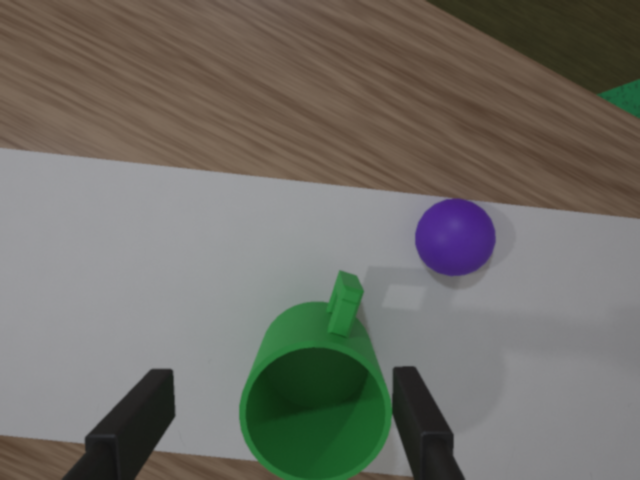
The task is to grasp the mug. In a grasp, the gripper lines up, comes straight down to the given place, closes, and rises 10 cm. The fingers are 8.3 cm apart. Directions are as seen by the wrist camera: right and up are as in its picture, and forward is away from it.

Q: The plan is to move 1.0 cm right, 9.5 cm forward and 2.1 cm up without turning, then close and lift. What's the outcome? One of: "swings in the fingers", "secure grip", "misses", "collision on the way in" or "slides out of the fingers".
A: secure grip

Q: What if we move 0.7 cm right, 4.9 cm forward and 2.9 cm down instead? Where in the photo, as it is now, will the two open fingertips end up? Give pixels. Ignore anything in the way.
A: (224, 414) and (388, 412)
